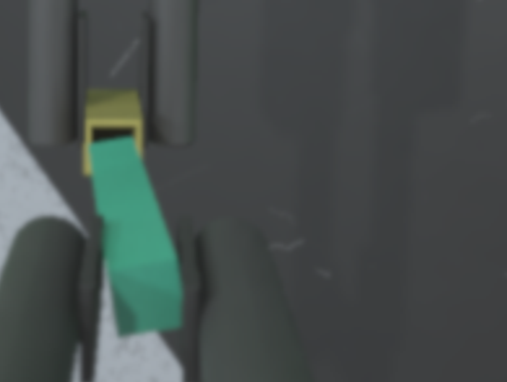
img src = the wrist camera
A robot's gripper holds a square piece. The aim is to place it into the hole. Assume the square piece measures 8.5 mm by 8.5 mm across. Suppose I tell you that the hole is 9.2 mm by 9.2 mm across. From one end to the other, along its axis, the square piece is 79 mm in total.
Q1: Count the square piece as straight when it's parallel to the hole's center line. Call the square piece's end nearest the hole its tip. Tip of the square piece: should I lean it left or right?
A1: Right.
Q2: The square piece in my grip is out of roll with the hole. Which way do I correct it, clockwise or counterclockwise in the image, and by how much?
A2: Clockwise, by 9°.
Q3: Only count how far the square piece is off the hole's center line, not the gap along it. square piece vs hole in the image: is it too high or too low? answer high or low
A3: high
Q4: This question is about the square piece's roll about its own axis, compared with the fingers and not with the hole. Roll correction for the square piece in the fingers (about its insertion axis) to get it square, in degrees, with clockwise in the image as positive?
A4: 9°
